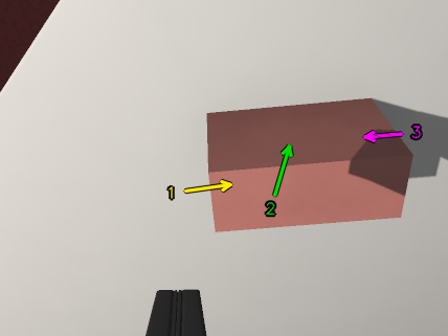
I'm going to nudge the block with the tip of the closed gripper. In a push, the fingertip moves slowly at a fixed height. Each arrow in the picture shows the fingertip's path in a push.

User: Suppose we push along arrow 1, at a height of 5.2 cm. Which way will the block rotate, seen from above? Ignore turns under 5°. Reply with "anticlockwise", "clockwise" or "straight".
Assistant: straight
